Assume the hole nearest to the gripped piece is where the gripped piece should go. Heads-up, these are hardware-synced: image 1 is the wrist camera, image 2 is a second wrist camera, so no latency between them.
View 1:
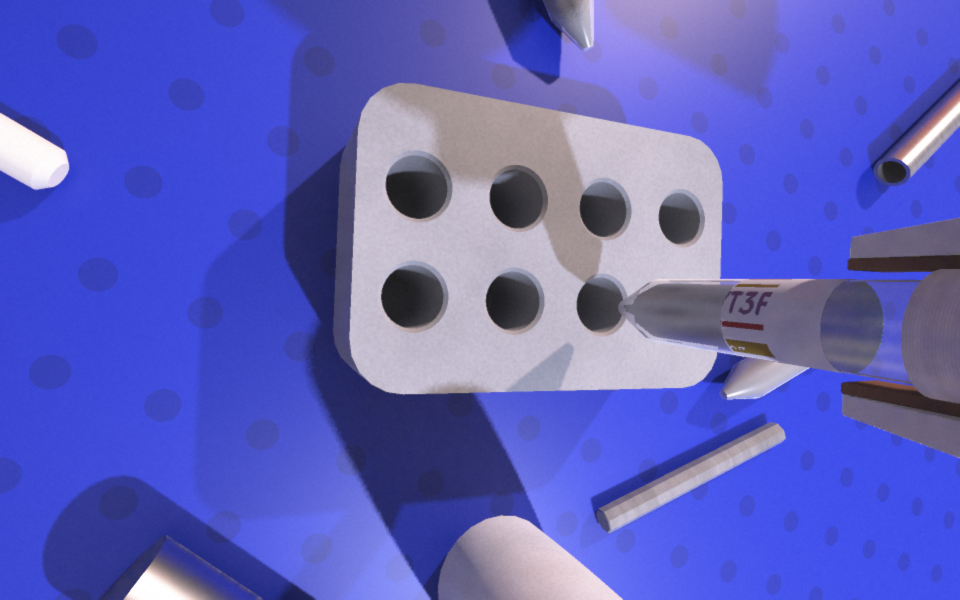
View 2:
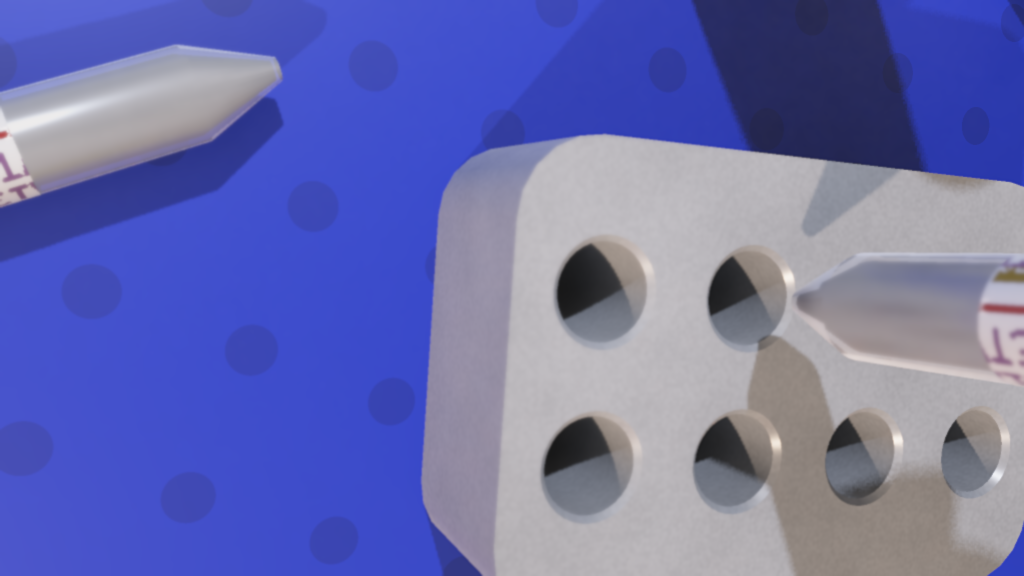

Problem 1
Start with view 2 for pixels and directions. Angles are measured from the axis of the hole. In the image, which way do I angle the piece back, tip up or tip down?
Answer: Tip up
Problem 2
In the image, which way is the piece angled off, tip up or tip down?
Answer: Tip down
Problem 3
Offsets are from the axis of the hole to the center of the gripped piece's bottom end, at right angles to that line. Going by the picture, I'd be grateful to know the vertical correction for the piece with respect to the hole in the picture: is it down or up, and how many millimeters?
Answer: Down, 0.6 mm
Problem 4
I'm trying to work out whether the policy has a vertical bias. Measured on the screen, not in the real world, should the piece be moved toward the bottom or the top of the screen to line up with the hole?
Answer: Bottom
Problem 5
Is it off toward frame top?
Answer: Yes
